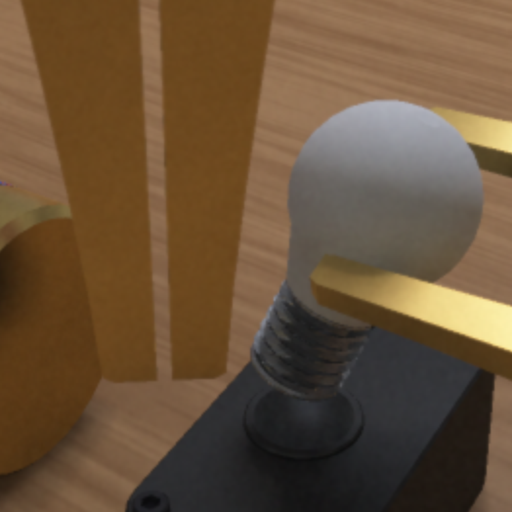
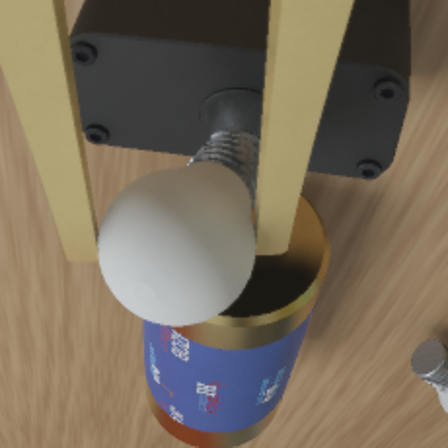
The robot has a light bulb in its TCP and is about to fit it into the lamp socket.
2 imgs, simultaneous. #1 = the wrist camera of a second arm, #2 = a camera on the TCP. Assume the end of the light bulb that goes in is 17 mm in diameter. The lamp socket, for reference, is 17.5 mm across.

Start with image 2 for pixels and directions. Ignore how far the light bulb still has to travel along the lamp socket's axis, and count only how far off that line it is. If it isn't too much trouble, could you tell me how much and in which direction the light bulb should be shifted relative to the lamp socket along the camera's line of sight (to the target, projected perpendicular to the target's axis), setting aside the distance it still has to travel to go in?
1.2 mm toward the camera
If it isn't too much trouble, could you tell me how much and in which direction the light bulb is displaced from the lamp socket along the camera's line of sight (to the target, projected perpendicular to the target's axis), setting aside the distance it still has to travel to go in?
1.2 mm away from the camera
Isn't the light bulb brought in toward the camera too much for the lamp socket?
No
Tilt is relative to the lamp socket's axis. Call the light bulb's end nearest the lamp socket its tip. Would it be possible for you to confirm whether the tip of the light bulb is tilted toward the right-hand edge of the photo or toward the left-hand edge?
It is tilted toward the right-hand edge.
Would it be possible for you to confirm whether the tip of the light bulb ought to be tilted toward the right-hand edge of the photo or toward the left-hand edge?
It ought to be tilted toward the left-hand edge.
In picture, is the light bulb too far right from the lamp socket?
Yes
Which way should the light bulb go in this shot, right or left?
It should go left.
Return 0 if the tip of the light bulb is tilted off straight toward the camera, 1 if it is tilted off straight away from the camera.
1
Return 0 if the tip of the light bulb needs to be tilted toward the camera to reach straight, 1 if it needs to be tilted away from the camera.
0
